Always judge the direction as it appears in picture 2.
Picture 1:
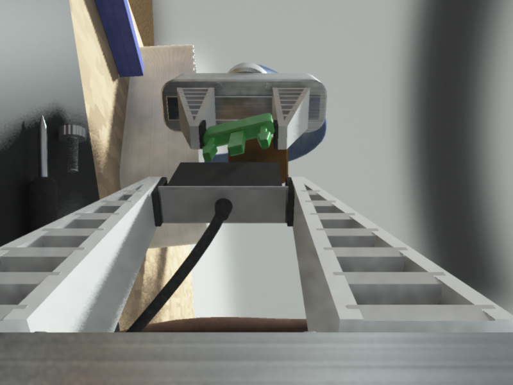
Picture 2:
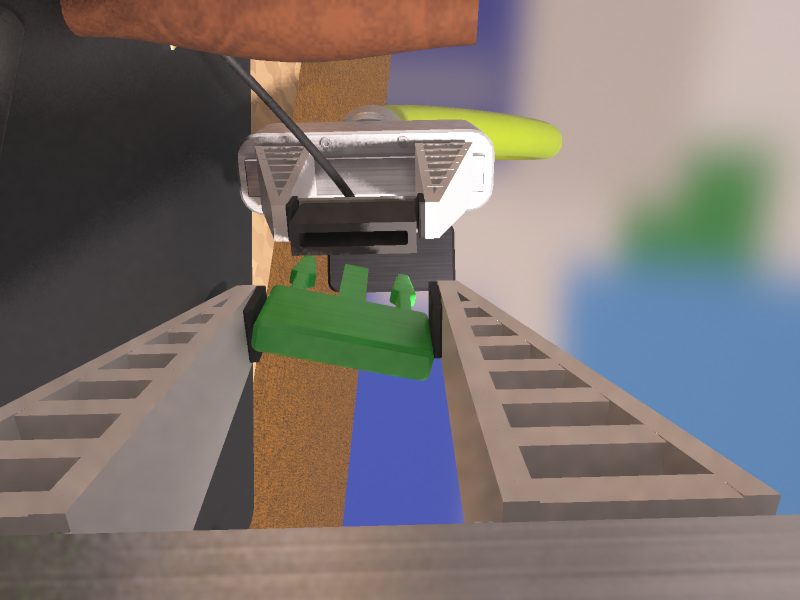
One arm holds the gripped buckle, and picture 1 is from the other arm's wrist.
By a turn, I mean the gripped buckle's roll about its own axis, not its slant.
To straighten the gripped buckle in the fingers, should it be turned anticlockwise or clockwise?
anticlockwise

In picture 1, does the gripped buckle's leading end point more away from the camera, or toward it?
toward
